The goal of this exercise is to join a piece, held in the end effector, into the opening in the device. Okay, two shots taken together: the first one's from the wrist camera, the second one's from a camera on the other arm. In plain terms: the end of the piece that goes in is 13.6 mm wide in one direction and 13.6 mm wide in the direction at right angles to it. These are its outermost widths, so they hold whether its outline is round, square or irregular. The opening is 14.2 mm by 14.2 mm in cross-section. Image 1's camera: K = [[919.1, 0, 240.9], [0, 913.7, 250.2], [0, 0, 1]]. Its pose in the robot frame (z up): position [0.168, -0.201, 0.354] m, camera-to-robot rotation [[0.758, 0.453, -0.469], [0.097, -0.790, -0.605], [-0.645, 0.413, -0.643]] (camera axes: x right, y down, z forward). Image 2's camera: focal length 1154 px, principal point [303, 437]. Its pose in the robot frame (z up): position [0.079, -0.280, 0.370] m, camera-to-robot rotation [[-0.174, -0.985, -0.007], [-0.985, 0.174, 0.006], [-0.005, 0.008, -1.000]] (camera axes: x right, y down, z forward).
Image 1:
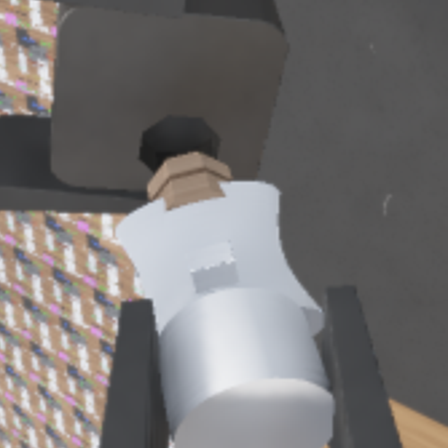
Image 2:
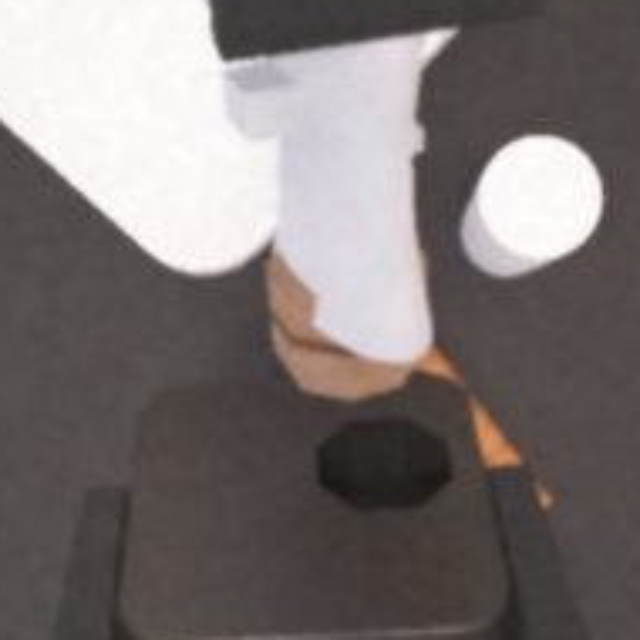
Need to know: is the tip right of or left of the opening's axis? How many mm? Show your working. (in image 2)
Tip at [351, 361], opening at [383, 462]
Gap along the axis ≈ 13.8 mm
Pushed straight in, it lands at [353, 463]
Its miss has a component of 30.4 px left
Scale that way ≈ 9.48 px/mm
Offset = 30.4 / 9.48 = 3.2 mm
So: left, 3.2 mm

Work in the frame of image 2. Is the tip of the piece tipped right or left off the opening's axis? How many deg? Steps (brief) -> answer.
Tip at [351, 361]
30 mm back along its center line: [335, 56]
If it were straight, that would be at [345, 67]
The difference has a component of 10.7 px left
At about 12.33 px/mm, that's 10.7 / 12.33 = 0.9 mm
Its tail end leans asin(0.9 / 30) = 2° that way, so its tip points right
So: right, 2°

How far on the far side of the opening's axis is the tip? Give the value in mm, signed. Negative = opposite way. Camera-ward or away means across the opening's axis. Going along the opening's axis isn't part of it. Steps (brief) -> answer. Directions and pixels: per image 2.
Image 2: tip at [351, 361], opening at [383, 462]
Image 1: tip at [189, 183], opening at [179, 148]
Let g be the gap along the axis, d the offset away from image 2's camera, and s the offset to the right in image 2
s ≈ -3.2 mm
In image 2 it looks 9.9 mm out along the axis: 0.73 g + 0.69 d + 0.01 s = 9.9
In image 1 it looks 0.8 mm across the axis (right is positive): 0.95 d - 0.31 s = 0.8
Solving: g = 13.8 mm, d = -0.2 mm
So: -0.2

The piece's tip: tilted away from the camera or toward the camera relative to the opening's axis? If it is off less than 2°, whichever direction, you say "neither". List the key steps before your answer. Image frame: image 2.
If it were straight, the piece would be seen about 52° from end-on
It's seen about 56° from end-on
Its tail end leans 56 - 52 = 4° away from the camera, so its tip points toward the camera
So: toward

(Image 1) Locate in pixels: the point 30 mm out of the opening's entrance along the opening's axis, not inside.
[194, 263]

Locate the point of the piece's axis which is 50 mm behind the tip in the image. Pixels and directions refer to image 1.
[254, 422]

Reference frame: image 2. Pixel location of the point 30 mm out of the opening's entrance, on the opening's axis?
[385, 215]

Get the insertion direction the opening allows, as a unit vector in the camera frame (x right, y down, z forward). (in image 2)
[0.04, 0.74, 0.67]

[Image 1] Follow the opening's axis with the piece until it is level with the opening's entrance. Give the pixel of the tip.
[182, 134]

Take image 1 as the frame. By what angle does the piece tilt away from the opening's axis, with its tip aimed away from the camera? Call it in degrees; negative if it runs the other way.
0
